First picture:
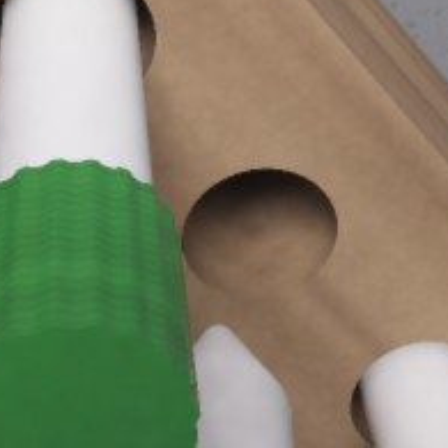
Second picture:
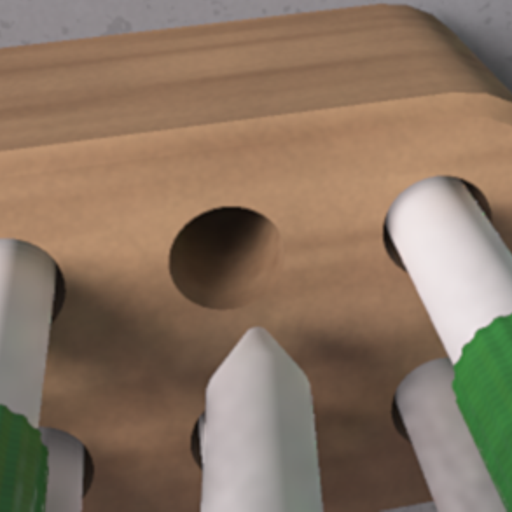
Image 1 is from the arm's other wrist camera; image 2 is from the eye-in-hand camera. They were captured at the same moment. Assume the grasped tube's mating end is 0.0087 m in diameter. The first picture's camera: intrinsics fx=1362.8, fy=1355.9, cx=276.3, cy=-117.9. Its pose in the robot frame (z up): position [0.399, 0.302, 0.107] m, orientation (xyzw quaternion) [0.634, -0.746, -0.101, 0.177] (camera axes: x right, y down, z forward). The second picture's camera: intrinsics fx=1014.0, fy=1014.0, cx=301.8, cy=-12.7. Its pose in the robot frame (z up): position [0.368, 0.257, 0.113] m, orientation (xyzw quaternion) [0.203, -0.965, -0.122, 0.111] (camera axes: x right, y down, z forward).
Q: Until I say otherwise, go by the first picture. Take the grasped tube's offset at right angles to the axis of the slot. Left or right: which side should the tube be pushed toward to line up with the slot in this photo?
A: right

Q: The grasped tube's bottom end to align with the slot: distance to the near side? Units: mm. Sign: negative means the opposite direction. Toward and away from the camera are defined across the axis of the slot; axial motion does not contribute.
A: 4

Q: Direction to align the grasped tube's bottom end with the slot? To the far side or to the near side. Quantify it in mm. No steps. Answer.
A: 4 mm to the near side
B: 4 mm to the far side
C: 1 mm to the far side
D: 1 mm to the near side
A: A

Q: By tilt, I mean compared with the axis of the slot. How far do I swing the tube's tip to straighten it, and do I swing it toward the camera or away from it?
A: 5°, toward the camera

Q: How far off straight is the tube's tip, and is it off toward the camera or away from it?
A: 5°, away from the camera
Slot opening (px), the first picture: (260, 234)
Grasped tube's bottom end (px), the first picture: (217, 339)
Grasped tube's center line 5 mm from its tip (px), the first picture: (219, 388)
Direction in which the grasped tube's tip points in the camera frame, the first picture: [-0.06, -0.31, 0.95]
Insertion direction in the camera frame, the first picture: [-0.14, -0.38, 0.92]
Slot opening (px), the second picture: (227, 258)
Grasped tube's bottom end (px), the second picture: (257, 337)
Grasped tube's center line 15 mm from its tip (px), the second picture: (260, 462)
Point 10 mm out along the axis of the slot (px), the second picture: (238, 322)
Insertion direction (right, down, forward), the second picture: [-0.17, -0.28, 0.95]
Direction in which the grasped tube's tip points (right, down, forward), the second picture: [-0.06, -0.31, 0.95]
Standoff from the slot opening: 5 mm
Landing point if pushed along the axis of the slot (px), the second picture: (251, 308)
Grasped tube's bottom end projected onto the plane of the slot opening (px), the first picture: (211, 295)

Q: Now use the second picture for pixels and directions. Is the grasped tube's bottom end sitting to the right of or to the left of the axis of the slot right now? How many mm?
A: Right, 1 mm

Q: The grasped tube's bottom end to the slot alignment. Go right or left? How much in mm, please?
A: Left, 1 mm
